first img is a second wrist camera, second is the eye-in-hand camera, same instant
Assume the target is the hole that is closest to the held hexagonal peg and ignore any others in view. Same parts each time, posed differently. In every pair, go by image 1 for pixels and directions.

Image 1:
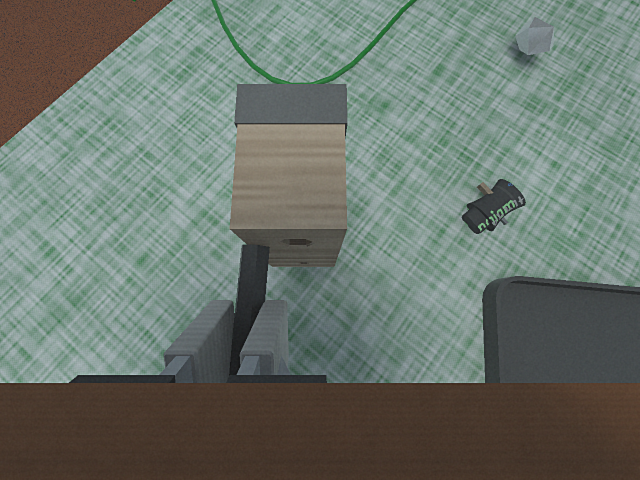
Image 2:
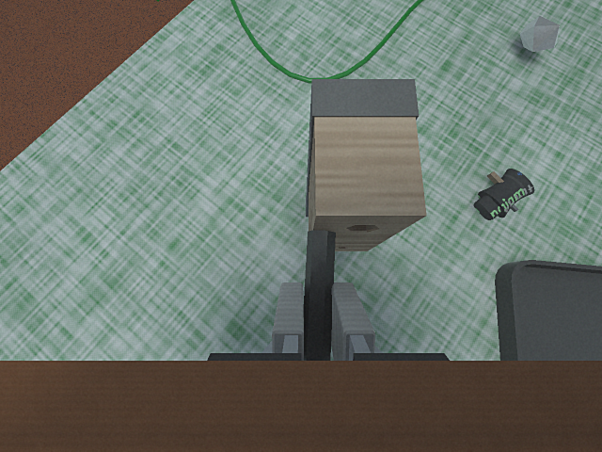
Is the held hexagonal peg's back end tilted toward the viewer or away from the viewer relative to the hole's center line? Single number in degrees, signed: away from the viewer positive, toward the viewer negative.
6
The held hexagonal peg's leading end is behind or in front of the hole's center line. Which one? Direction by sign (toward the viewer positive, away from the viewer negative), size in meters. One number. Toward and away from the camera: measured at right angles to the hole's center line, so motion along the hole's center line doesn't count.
-0.0035

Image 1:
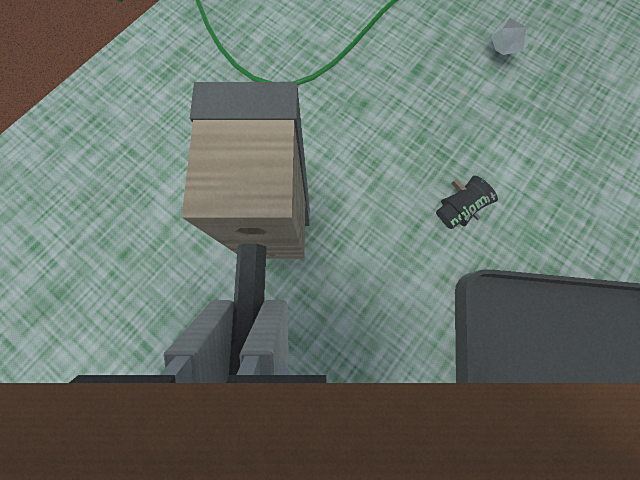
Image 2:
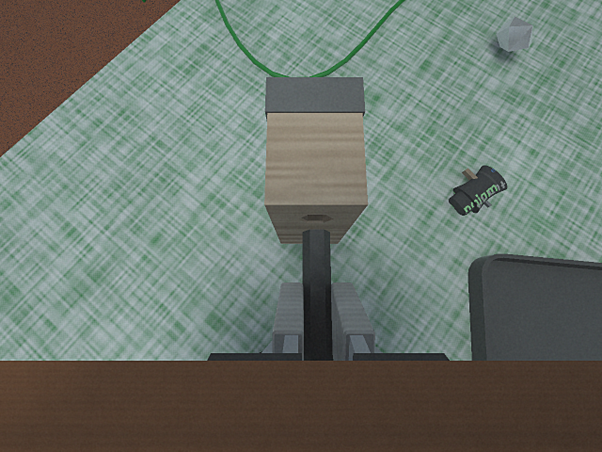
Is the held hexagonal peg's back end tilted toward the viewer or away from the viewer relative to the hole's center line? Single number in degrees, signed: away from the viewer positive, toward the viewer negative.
0
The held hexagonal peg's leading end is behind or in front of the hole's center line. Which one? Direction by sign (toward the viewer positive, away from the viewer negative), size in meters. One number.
0.0000

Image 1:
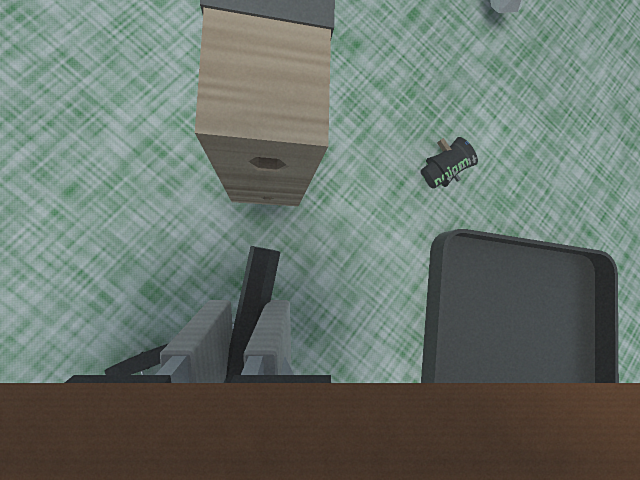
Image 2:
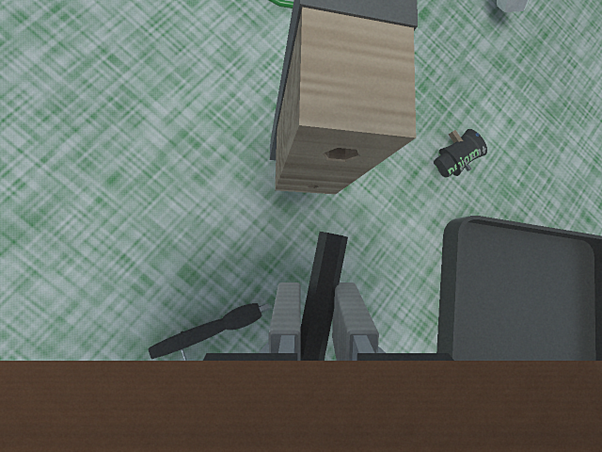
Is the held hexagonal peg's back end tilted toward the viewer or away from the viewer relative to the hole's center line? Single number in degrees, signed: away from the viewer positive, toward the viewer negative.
6
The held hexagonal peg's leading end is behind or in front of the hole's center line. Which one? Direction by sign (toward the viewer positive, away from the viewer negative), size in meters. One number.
-0.0080
